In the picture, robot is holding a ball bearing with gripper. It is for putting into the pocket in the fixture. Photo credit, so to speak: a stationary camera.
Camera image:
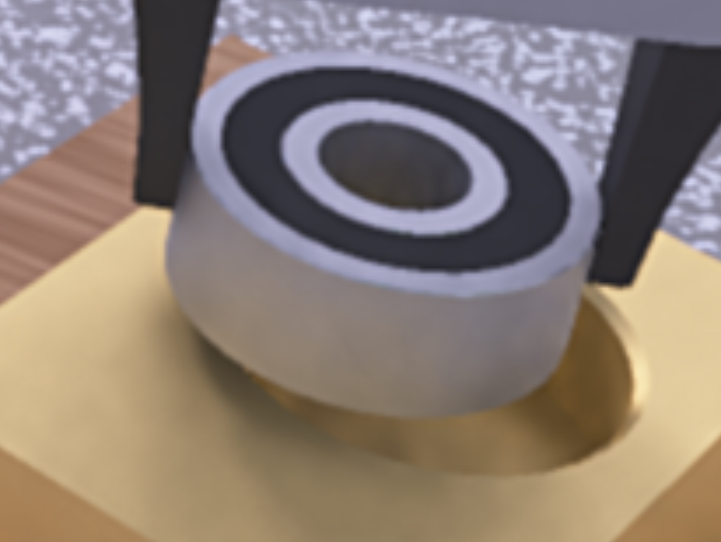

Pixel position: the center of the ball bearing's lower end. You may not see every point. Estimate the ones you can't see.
[364, 285]
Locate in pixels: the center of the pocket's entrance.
[430, 331]
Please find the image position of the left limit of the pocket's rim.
[230, 276]
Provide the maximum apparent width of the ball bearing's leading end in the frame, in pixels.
413 px
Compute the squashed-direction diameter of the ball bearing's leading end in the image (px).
234 px
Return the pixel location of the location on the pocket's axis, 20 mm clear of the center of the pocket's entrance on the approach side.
[472, 175]
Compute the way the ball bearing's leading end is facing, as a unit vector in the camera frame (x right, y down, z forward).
[-0.10, 0.86, 0.51]
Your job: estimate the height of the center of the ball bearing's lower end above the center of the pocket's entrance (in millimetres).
3.4 mm
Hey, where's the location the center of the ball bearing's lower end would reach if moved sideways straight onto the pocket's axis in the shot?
[437, 305]
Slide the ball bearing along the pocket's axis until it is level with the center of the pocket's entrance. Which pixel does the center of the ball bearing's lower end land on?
[358, 311]
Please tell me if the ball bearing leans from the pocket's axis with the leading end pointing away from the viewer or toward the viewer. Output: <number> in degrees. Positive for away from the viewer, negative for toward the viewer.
0
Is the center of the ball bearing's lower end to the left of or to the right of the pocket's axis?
left
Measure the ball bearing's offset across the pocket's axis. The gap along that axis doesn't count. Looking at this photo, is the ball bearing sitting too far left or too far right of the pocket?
It's sitting too far left.
